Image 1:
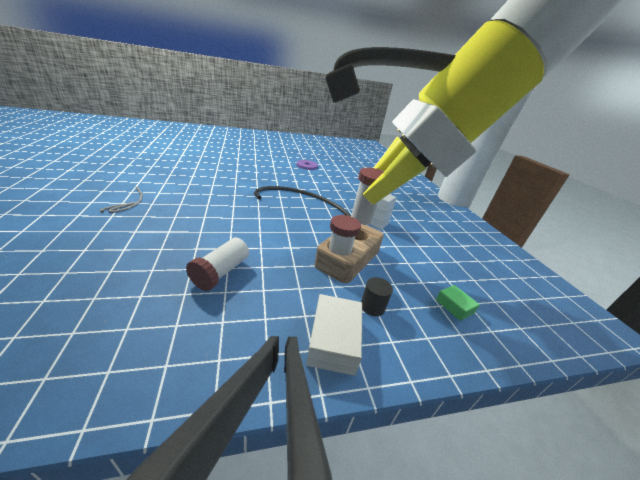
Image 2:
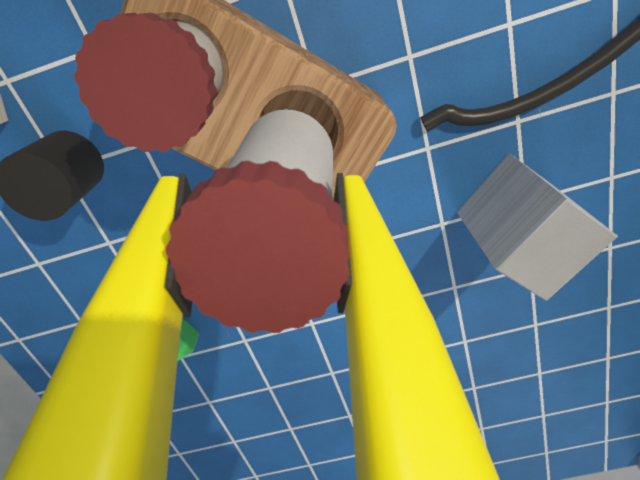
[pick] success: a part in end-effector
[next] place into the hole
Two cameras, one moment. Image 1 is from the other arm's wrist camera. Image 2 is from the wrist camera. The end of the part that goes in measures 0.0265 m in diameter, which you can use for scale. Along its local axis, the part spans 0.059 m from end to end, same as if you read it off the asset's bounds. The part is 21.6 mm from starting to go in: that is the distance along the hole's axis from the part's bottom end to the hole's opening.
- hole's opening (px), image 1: (357, 233)
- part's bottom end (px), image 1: (361, 219)
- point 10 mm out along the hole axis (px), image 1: (359, 226)
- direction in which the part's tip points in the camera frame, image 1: [-0.15, 0.80, 0.59]
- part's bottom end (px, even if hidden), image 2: (288, 154)
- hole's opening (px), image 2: (297, 133)
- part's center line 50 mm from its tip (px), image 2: (264, 239)
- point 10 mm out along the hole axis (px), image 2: (296, 142)
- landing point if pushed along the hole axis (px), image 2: (291, 133)
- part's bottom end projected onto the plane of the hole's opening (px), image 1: (357, 234)
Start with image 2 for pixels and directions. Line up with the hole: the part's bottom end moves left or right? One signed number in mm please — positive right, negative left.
2.1
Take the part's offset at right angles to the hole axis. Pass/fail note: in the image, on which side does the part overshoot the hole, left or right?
Left
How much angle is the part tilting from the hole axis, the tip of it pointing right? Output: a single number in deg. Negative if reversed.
3
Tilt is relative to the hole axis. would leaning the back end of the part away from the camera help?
no
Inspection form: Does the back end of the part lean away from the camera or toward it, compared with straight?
The back end leans 2° away from the camera.
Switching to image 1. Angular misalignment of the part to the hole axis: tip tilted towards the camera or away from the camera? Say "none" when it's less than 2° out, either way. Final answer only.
away
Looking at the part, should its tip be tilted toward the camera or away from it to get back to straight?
toward
